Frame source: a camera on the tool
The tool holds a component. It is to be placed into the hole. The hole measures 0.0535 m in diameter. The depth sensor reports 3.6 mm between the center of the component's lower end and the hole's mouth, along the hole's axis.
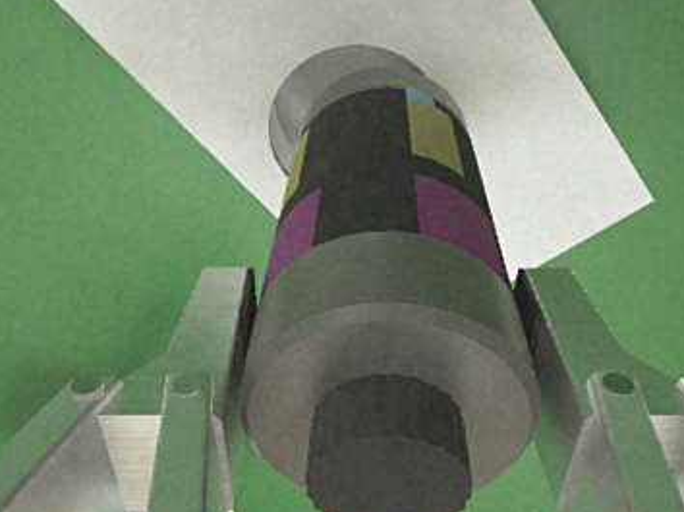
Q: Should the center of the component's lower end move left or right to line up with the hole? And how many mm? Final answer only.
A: 8 mm left
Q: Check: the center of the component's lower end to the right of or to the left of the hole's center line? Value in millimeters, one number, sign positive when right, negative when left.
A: 8
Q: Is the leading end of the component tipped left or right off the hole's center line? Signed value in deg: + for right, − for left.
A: 2
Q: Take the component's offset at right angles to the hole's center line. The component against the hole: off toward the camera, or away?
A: away
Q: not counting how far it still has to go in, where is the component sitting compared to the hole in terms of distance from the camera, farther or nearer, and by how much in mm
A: farther, 4 mm
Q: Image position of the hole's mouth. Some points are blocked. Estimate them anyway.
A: (355, 132)
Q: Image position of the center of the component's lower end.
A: (382, 148)
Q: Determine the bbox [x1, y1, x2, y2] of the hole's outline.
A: [268, 44, 444, 207]
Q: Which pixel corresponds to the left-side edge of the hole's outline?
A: (269, 139)
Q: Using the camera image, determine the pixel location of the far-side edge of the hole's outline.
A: (362, 207)
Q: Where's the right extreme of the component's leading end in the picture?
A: (462, 143)
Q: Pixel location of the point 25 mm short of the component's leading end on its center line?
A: (383, 189)
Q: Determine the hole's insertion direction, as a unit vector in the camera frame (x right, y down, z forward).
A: [0.02, -0.58, 0.81]
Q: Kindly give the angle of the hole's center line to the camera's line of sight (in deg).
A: 25
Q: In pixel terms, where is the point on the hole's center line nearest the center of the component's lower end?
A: (356, 137)
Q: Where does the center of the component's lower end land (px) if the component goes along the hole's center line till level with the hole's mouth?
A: (382, 143)
